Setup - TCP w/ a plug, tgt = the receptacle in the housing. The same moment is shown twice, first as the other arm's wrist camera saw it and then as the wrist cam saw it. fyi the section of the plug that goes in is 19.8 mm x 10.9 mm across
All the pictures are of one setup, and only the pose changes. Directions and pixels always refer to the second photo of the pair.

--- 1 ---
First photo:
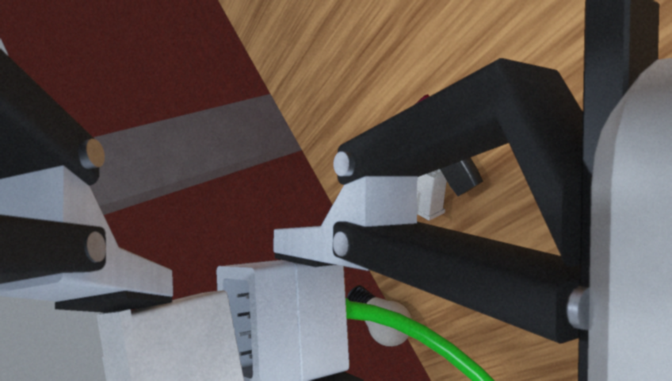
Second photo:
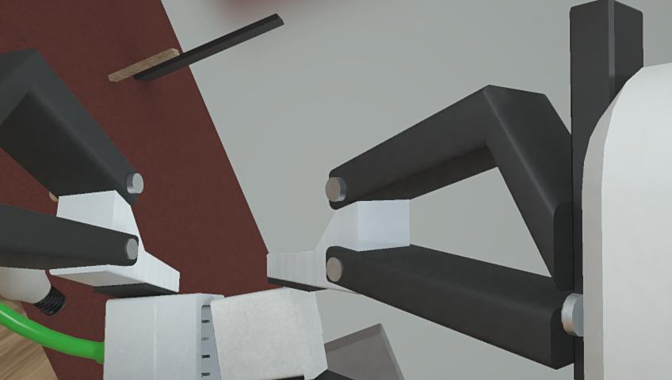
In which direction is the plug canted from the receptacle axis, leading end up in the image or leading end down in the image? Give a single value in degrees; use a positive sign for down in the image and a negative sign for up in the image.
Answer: 5
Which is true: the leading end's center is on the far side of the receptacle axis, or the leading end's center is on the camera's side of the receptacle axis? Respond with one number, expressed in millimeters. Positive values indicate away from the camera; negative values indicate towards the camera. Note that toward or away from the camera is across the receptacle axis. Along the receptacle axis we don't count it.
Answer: -1
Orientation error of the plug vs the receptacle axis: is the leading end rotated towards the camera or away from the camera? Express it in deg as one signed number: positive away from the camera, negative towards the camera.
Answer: 4
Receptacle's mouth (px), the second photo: (211, 347)
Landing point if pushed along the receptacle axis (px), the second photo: (210, 340)
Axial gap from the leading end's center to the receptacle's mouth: 4 mm

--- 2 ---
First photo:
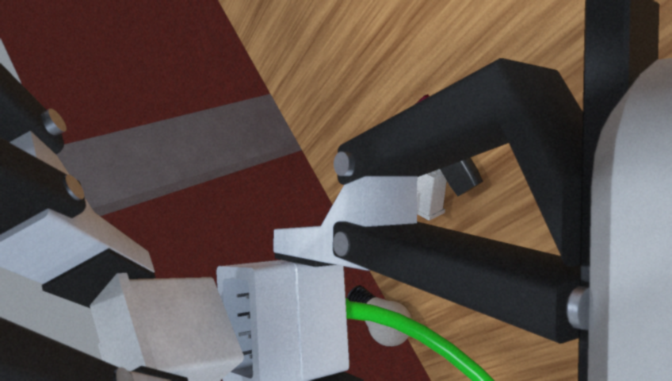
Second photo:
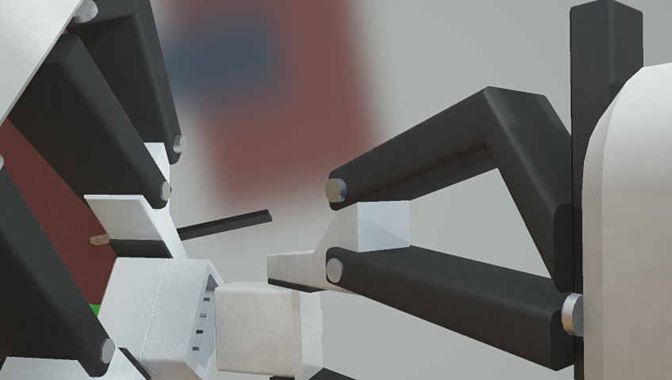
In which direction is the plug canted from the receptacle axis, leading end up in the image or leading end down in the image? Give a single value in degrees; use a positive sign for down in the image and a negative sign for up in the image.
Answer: -1
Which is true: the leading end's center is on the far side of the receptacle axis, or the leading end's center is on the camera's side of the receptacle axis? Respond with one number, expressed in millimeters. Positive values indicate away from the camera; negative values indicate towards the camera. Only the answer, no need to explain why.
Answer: 2
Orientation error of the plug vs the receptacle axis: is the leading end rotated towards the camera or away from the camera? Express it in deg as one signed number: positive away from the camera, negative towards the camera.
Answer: 13
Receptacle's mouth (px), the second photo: (207, 320)
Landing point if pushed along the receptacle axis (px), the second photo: (210, 324)
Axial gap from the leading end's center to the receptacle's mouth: 4 mm

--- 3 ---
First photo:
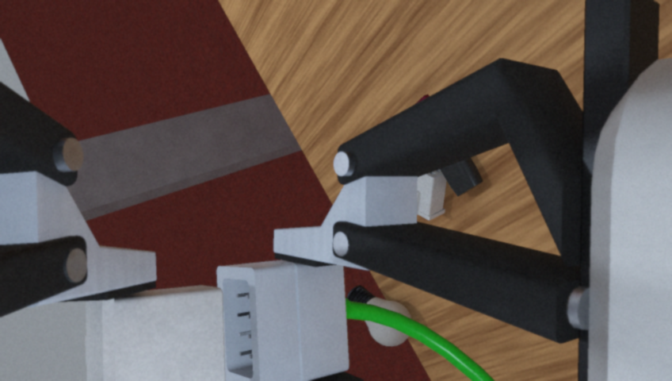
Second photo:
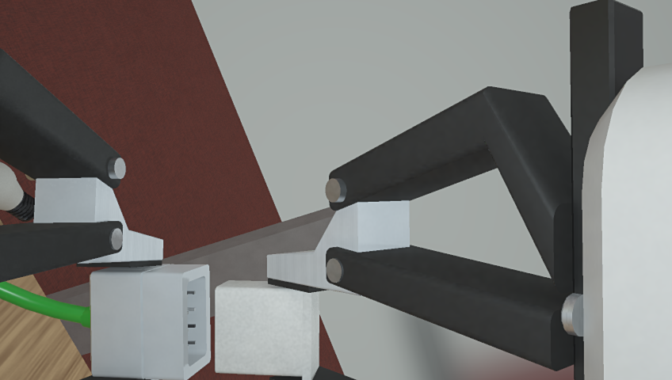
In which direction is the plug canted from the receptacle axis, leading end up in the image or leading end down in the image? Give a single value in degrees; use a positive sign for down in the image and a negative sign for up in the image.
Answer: 0
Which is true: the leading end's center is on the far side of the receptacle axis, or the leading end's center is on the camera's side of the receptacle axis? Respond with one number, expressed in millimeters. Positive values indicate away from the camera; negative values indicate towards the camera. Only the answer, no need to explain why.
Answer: -5
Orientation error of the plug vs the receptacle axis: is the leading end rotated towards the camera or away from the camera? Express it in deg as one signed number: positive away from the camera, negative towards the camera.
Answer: -3
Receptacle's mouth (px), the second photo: (197, 319)
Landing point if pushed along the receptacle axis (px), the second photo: (188, 324)
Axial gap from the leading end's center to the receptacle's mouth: 8 mm

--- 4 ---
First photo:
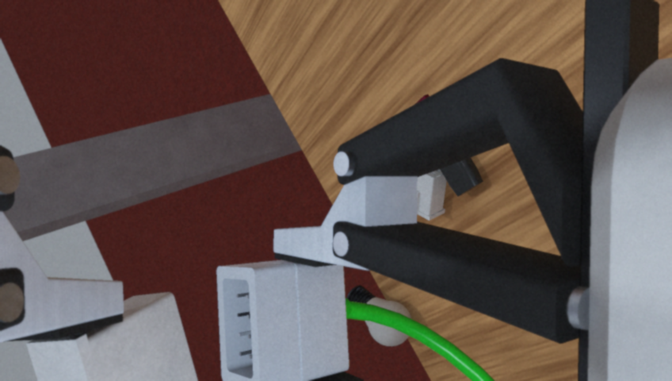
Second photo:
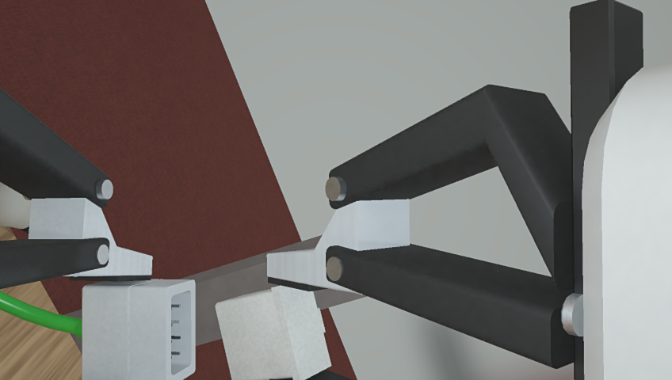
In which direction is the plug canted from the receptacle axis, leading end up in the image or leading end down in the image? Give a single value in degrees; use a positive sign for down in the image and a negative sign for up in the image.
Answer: 7
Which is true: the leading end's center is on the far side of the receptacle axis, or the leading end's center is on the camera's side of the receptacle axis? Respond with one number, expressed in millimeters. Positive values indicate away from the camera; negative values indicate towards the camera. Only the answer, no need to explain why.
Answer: -4
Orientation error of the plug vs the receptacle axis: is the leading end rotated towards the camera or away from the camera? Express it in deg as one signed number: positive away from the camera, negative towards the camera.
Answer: 28
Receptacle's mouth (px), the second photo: (181, 331)
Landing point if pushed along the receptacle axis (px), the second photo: (174, 335)
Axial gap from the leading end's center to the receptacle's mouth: 18 mm

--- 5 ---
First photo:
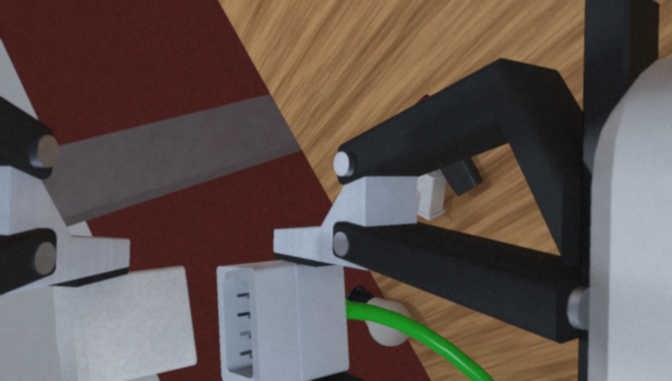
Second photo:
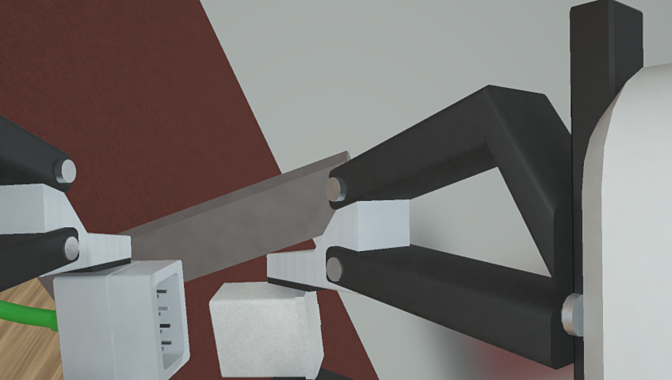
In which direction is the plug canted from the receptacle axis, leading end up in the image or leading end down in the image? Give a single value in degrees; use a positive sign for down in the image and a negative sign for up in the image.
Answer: 1
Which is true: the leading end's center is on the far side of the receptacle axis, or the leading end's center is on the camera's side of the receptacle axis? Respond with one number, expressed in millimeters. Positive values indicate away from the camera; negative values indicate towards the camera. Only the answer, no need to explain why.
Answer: 5
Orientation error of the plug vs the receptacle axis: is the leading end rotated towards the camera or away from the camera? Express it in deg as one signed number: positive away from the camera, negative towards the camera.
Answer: 1
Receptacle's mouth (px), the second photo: (171, 319)
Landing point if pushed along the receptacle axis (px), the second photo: (179, 329)
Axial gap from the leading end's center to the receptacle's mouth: 11 mm

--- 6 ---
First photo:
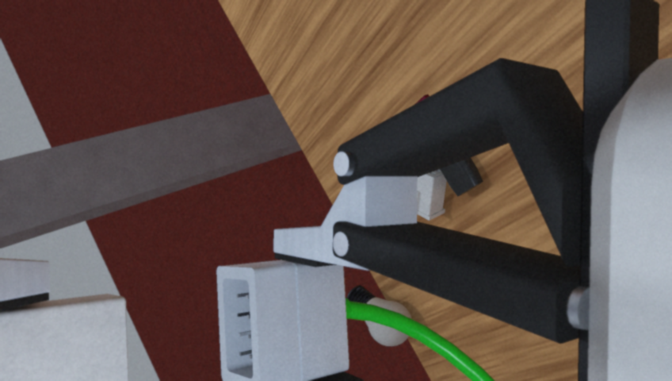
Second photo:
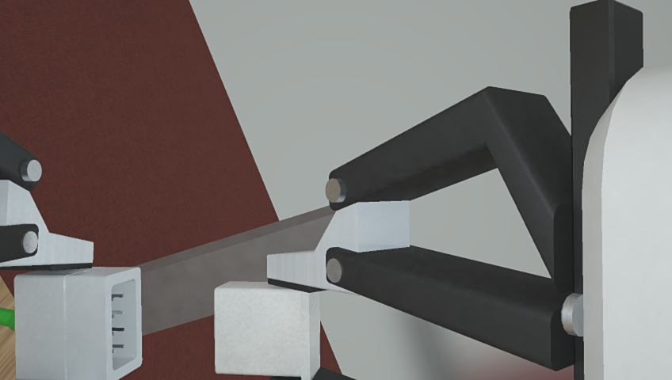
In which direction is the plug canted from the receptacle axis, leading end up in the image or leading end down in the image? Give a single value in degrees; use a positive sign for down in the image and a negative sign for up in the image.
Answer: 0
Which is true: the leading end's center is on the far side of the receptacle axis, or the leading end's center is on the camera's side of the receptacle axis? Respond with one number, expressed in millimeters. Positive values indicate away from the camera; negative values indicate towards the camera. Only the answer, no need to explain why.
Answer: 0
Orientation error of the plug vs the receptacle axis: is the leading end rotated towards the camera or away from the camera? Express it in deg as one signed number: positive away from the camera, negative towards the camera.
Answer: 0
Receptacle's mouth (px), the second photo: (124, 323)
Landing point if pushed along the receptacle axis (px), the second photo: (124, 323)
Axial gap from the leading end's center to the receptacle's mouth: 25 mm
